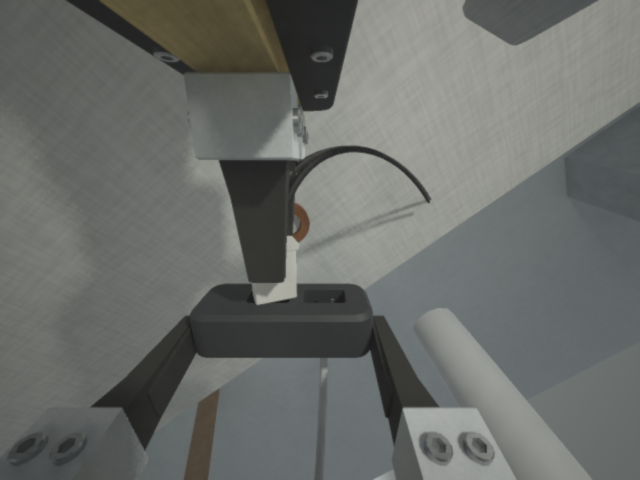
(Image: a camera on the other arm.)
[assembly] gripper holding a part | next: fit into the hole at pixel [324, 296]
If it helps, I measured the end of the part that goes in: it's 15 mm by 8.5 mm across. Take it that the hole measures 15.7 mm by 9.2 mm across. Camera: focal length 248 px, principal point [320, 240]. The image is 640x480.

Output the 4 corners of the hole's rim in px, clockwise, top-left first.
[304, 290], [344, 290], [346, 302], [302, 302]
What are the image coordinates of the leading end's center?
[274, 295]
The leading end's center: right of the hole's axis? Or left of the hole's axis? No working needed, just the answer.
Left
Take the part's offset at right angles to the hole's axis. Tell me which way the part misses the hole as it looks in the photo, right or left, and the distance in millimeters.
Left, 19 millimeters
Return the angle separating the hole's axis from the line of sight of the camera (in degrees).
60 degrees
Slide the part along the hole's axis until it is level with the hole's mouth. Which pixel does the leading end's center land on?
[274, 296]
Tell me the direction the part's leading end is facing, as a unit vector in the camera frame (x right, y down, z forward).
[-0.02, 0.94, 0.34]
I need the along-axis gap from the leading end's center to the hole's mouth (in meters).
0.000 m
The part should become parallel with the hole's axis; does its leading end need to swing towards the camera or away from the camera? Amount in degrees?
Towards, 2 degrees
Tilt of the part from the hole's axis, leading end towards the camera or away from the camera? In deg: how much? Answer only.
Away, 2 degrees
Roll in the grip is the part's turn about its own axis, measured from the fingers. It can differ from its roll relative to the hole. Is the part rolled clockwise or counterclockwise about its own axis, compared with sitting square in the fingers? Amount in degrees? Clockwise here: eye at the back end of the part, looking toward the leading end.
Counterclockwise, 22 degrees
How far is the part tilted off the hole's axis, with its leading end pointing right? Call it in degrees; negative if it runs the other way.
-1
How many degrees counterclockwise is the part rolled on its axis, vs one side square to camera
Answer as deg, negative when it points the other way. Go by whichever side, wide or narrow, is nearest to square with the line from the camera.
10
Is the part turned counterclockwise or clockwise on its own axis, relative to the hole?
Counterclockwise
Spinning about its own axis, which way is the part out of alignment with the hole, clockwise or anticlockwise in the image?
It's out anticlockwise.
